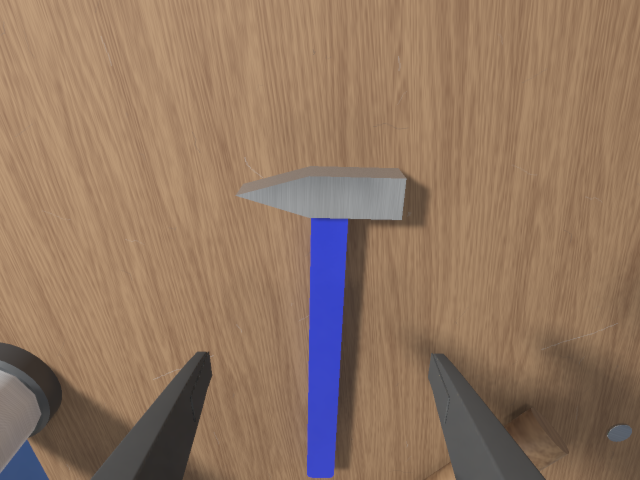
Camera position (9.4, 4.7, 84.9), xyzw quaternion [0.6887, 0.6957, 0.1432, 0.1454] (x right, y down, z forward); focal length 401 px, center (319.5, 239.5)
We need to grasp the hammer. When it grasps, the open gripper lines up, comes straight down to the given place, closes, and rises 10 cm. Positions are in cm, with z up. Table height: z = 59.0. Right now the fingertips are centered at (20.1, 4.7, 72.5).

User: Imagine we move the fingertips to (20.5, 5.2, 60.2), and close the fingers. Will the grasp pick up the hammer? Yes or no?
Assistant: Yes

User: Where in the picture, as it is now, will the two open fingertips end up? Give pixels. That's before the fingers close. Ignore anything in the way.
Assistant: (266, 244) and (392, 245)

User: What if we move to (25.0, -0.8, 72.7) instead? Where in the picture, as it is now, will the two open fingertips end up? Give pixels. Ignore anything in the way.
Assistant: (95, 455) and (291, 457)

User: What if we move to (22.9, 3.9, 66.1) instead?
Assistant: (231, 325) and (382, 326)

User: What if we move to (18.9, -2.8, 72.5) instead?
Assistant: (9, 336) and (234, 337)

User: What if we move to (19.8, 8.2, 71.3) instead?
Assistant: (302, 338) and (507, 340)

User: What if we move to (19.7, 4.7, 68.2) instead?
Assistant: (233, 296) and (408, 297)

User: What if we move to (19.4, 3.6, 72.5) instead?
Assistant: (182, 350) and (404, 352)

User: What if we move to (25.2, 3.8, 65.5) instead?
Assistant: (233, 351) and (375, 352)
